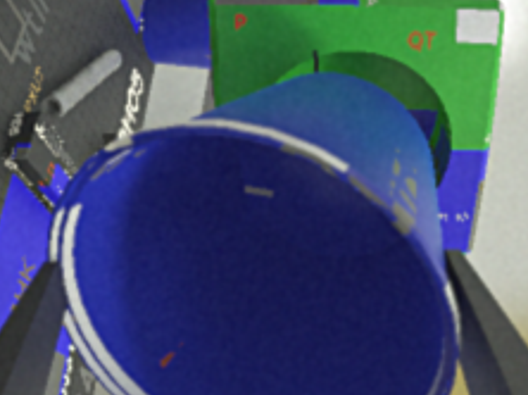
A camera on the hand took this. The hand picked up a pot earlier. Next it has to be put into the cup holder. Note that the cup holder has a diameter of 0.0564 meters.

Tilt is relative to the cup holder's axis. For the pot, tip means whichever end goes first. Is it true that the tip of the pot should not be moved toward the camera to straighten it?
No
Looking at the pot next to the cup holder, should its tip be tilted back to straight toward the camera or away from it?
Its tip should be tilted back toward the camera.
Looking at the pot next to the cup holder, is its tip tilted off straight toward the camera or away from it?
Its tip is tilted off away from the camera.
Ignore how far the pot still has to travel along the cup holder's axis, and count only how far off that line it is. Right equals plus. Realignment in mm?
5.6 mm
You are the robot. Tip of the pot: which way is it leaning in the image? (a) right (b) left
a
